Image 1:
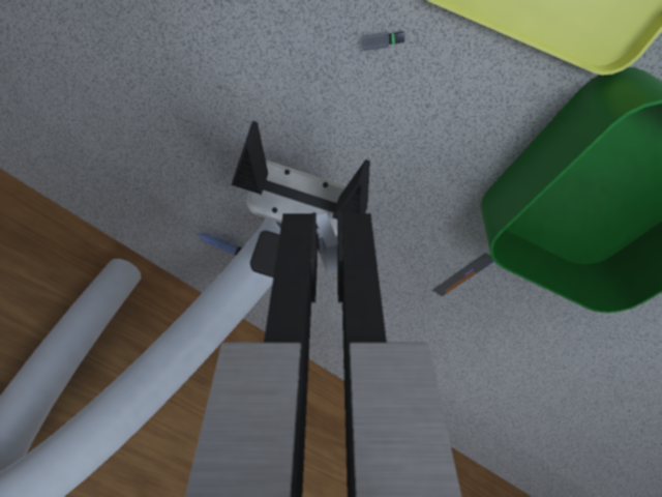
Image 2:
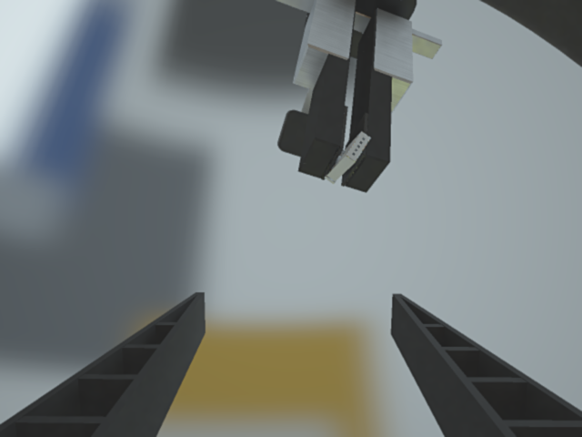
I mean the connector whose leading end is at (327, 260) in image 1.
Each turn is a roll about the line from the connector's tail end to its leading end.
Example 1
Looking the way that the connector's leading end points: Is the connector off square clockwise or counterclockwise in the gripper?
Counterclockwise

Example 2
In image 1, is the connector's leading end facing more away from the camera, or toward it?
Away
